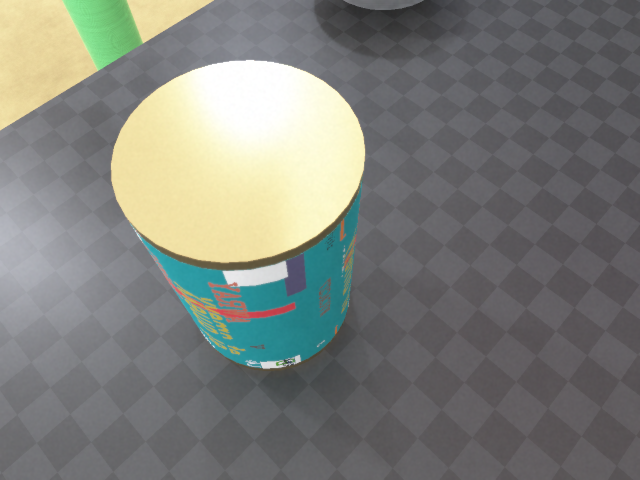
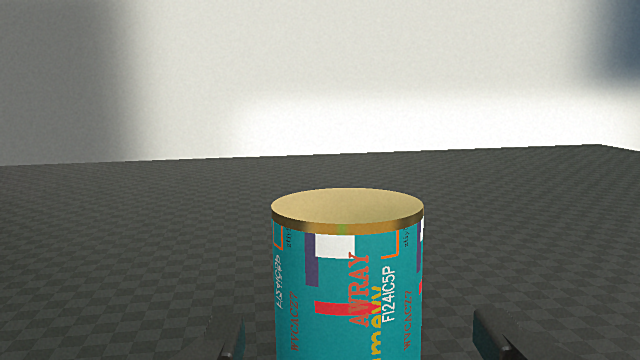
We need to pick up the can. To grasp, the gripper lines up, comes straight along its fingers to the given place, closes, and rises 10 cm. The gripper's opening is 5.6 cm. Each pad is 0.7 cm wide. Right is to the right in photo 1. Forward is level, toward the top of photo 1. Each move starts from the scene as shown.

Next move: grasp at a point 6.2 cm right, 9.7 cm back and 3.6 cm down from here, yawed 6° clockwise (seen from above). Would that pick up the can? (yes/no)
no

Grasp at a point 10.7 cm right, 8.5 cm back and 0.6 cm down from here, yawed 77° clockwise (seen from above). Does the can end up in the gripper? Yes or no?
No

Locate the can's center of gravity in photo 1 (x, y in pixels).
(259, 239)

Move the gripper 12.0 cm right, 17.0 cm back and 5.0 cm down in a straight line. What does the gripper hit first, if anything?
The can
